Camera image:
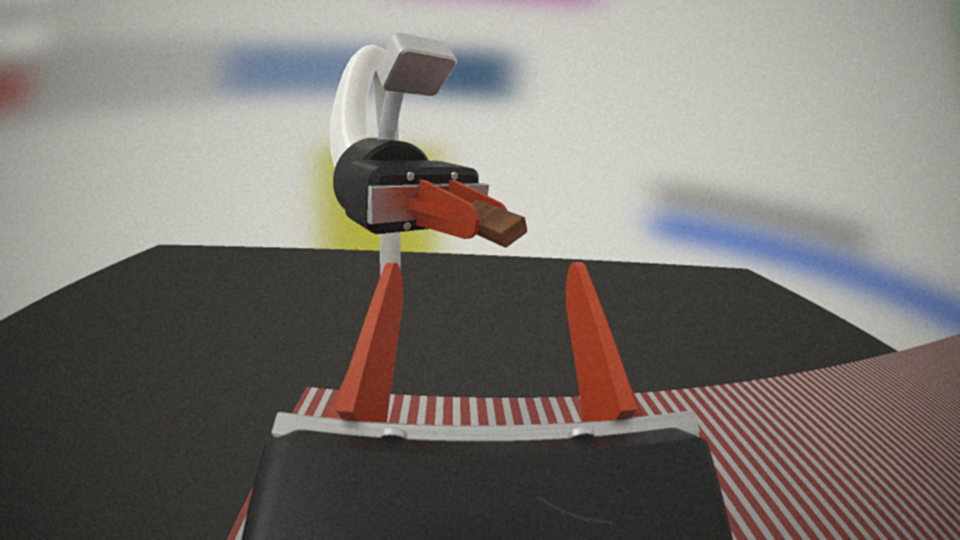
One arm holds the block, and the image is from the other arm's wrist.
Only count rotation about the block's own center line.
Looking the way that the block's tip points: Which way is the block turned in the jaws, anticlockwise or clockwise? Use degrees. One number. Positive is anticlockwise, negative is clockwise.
-27
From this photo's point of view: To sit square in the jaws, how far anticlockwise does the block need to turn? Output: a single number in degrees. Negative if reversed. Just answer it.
-27
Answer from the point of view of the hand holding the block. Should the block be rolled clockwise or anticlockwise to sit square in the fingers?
Anticlockwise
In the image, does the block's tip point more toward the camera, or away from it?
Toward
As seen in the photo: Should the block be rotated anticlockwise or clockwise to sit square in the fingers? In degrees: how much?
27° clockwise
